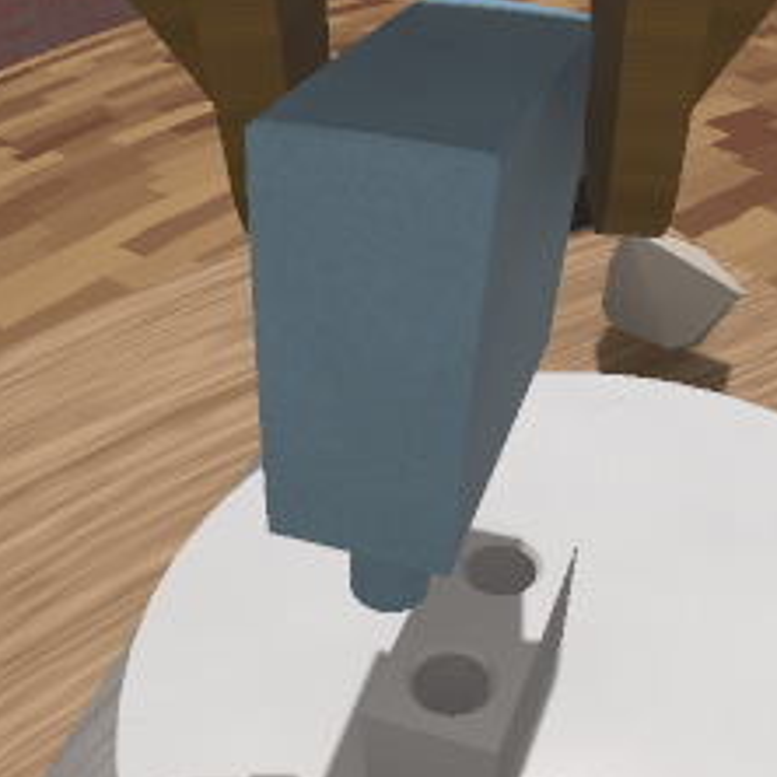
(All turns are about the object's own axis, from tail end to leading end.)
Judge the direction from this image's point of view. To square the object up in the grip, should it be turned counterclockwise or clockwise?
Counterclockwise
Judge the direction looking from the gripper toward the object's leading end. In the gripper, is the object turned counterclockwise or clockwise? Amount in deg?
15 deg clockwise
